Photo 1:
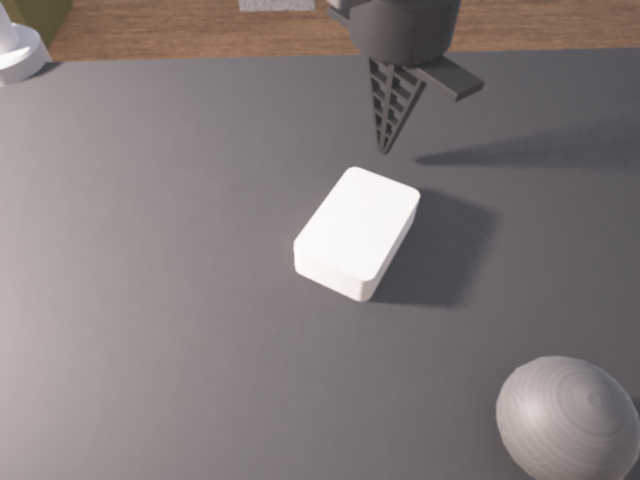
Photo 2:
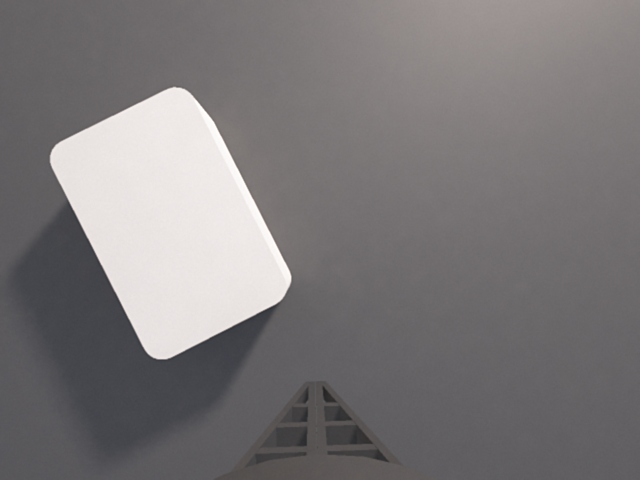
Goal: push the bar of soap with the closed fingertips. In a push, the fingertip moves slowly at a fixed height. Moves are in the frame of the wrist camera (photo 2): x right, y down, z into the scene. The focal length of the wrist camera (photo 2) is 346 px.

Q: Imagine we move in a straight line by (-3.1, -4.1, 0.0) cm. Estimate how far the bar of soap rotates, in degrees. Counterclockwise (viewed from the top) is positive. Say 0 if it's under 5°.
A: 0

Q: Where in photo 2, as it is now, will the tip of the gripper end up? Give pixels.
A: (239, 286)
